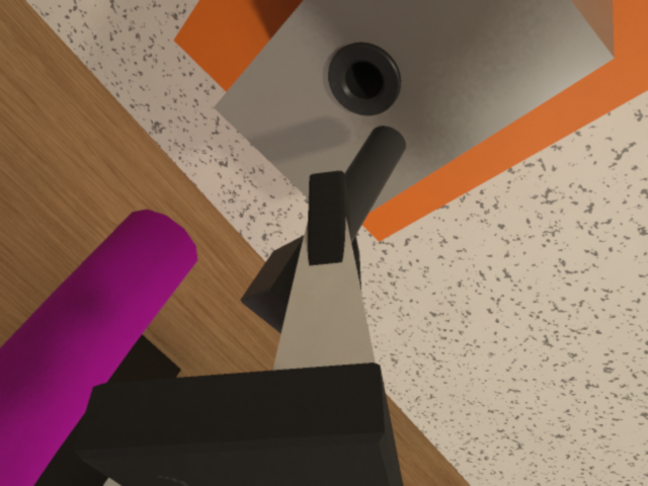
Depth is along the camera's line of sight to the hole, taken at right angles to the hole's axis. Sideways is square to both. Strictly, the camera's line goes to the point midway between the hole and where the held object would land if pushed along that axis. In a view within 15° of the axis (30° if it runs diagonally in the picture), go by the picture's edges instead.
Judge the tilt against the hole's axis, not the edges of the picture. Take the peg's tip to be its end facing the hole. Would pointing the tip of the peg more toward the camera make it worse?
Yes
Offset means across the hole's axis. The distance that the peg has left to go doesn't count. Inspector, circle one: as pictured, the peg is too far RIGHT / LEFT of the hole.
Right
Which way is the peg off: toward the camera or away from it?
Away from the camera, 3.6 mm.
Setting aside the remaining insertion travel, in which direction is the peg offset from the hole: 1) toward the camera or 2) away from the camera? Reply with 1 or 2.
2
